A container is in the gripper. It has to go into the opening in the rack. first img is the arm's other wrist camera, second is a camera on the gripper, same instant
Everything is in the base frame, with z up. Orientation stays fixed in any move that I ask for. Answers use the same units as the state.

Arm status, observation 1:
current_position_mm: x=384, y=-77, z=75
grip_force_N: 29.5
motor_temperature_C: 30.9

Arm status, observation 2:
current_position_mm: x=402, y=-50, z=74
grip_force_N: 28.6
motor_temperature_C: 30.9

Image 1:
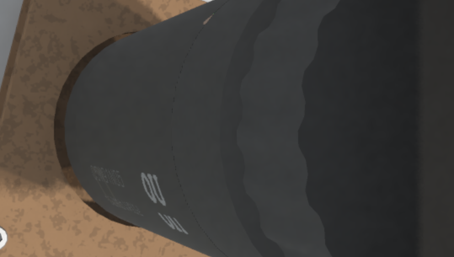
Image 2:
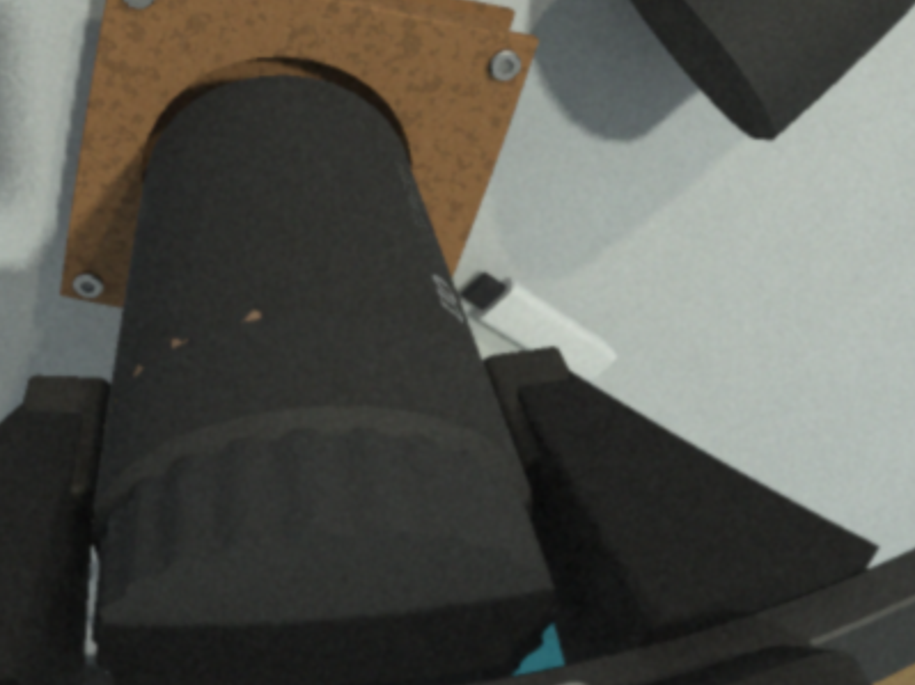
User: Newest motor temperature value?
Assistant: 30.9 C
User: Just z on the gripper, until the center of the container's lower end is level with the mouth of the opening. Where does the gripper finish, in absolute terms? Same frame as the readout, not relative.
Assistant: x=402, y=-50, z=71
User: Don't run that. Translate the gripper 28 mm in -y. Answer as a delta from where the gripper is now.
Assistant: x=0, y=-28, z=0
